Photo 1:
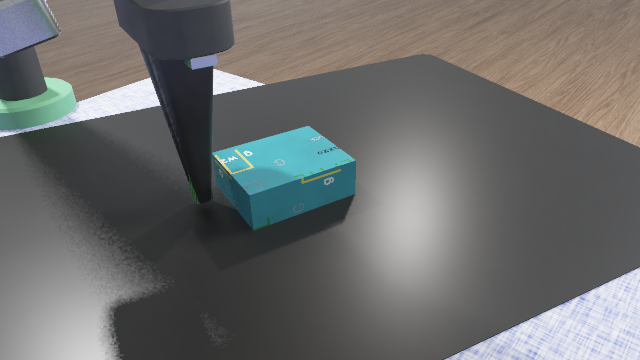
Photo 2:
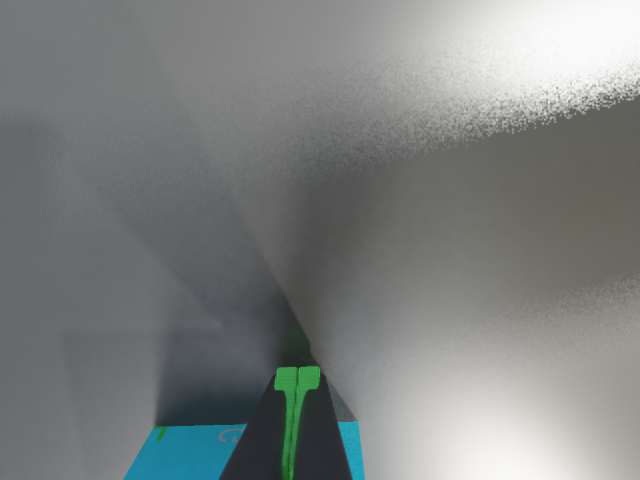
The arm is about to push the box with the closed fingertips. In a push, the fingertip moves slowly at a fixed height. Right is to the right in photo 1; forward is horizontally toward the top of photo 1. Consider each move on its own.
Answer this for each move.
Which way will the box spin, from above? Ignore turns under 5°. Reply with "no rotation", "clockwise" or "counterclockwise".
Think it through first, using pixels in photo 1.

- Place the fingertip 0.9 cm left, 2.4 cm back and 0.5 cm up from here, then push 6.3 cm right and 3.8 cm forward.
Center of mass: (283, 173)
Path: (181, 210) to (276, 179)
The line of the push goes through the center of mass.
That leaves almost no lever to turn it.
Answer: no rotation

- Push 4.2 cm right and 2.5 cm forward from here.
Center of mass: (283, 173)
Path: (202, 197) to (263, 178)
Looking along the push, its line passes 1.6 cm left of the center of mass.
Pushing on the left turns it clockwise.
Answer: clockwise

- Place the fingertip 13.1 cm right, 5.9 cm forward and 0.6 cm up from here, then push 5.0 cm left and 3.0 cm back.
Center of mass: (283, 173)
Path: (374, 147) to (312, 167)
Looking along the push, its line passes 0.1 cm left of the center of mass.
That leaves almost no lever to turn it.
Answer: no rotation

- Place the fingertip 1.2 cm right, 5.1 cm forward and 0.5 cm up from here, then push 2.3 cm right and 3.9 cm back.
Center of mass: (283, 173)
Path: (229, 157) to (252, 181)
Looking along the push, its line passes 2.2 cm right of the center of mass.
Pushing on the right turns it counterclockwise.
Answer: counterclockwise

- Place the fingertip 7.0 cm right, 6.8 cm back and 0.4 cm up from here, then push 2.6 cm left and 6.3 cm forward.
Center of mass: (283, 173)
Path: (294, 251) to (262, 195)
Looking along the push, its line passes 2.2 cm left of the center of mass.
Pushing on the left turns it clockwise.
Answer: clockwise
